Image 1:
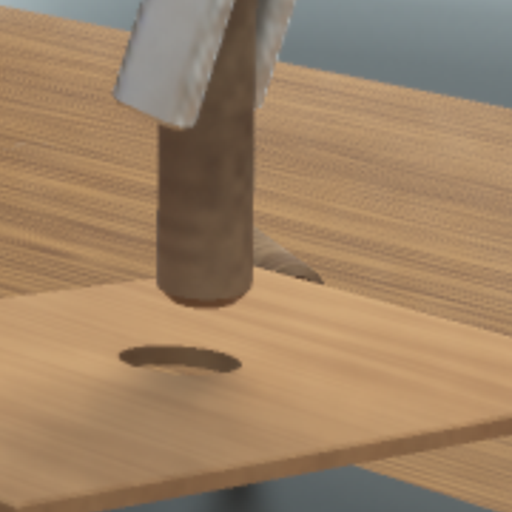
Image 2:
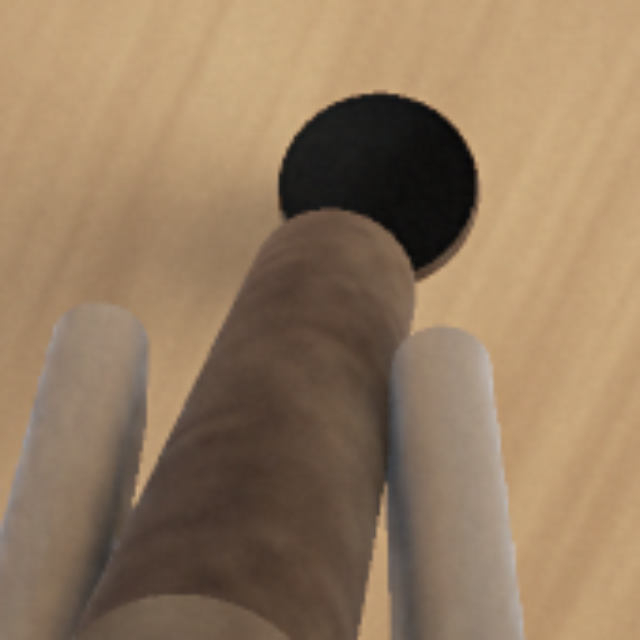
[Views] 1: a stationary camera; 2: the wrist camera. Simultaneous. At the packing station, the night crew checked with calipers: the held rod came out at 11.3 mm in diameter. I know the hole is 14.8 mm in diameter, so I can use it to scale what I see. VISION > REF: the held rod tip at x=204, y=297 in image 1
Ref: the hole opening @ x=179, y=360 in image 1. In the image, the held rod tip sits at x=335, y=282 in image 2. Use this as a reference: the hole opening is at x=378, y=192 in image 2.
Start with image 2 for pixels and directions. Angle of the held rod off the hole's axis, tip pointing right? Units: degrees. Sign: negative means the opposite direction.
7

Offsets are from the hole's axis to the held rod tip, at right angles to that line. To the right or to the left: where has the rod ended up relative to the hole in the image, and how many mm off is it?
To the left, 4 mm

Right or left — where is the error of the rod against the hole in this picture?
Left

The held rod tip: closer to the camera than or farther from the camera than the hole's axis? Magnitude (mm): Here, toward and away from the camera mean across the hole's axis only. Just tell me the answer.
farther, 4 mm

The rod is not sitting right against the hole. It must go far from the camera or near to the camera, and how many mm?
Near to the camera, by 4 mm.

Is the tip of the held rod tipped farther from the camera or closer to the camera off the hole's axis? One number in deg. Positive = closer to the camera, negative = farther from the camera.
-1
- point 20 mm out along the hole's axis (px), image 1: x=190, y=195
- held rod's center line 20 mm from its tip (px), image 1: x=206, y=134
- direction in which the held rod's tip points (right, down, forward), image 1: [0.00, 0.98, 0.19]
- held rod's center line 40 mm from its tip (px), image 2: x=242, y=573
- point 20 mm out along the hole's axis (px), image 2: x=390, y=284
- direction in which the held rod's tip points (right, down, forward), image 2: [0.13, -0.12, 0.98]
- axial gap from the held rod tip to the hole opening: 9 mm
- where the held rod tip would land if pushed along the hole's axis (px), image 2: x=333, y=243
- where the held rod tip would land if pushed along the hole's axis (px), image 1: x=199, y=370

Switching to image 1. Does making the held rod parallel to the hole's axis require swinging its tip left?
yes

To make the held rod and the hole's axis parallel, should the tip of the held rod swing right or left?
left
